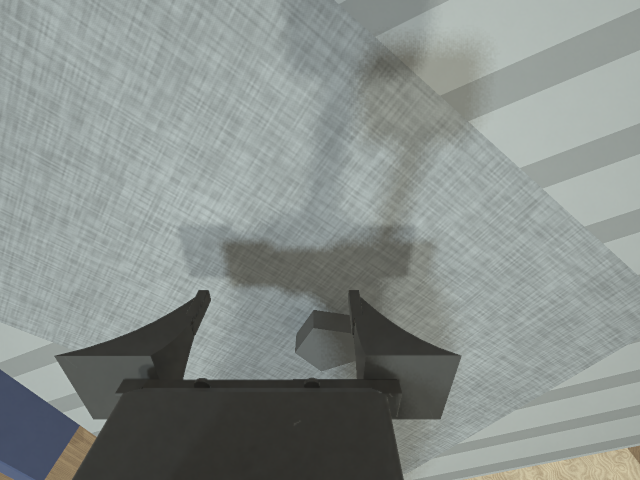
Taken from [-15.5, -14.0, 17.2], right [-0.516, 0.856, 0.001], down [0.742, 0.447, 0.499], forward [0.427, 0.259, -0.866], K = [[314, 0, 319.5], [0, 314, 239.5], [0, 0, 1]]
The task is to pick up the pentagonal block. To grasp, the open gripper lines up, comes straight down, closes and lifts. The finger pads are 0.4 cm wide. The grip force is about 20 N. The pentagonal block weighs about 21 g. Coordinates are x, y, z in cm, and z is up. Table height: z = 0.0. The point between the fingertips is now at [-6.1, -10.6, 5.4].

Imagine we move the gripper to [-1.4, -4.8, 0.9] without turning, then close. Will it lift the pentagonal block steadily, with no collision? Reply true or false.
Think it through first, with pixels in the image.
Open fingertips: [282, 329] and [374, 329]
Their height above the table: 0.9 cm
Way in: clear.
The fingers overlap it by 0.9 cm from their tips.
Width at the pads: 3.5 cm
Once gripped, the pads press on it about 20° from head-on.
Weight: about 21 g
Center of mass: [327, 340], 1.1 cm horizontally from the middle of where it's gripped
The pads can hold that.
Answer: true
